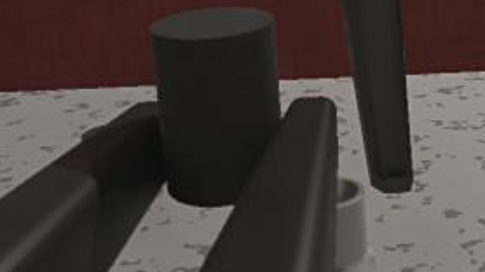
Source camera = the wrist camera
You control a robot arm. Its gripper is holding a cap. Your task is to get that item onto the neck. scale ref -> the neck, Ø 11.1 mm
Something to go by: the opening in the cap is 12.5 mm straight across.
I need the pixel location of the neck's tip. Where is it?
(329, 191)
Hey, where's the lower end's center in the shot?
(227, 182)
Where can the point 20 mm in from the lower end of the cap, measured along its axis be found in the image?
(216, 55)
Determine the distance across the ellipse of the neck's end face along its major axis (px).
71 px
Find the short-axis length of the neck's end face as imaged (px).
30 px
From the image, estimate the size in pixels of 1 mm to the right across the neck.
6.5
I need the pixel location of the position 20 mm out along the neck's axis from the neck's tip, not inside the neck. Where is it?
(321, 70)
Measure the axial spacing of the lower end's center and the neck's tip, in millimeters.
4.4 mm
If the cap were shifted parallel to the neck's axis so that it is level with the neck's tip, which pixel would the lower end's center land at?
(230, 209)
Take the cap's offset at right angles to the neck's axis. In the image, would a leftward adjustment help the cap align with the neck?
No
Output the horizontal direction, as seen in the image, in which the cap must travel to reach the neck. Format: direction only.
right
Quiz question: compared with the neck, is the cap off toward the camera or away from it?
Toward it
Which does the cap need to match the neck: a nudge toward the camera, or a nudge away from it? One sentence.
It needs a nudge away from the camera.
